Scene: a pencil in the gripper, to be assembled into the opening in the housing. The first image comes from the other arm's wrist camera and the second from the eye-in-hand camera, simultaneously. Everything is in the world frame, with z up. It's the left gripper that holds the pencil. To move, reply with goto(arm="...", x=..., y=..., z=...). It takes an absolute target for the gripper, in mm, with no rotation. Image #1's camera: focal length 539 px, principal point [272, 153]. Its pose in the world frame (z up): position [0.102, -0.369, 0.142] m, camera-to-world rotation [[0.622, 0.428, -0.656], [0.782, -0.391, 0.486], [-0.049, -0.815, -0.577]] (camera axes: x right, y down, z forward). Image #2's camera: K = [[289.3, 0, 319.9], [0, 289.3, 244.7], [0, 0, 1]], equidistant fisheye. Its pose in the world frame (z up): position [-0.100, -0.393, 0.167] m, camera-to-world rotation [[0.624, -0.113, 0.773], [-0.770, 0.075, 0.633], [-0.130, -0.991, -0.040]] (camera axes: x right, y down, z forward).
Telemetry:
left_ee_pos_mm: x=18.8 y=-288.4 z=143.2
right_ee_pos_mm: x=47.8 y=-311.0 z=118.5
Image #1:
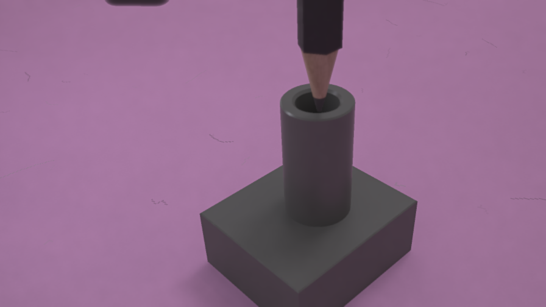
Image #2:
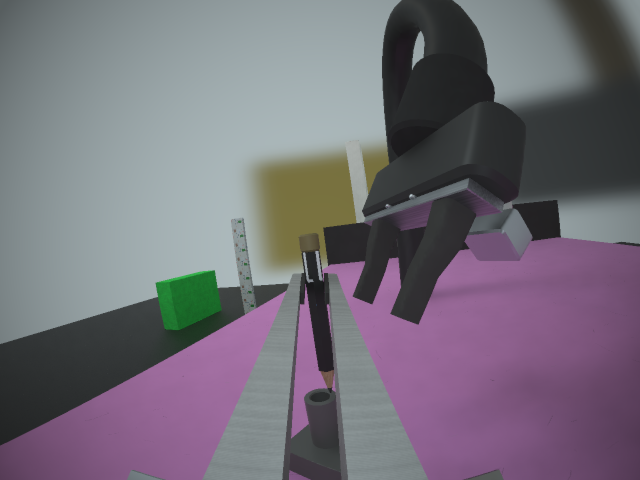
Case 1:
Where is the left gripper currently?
x=18.8 y=-288.4 z=143.2
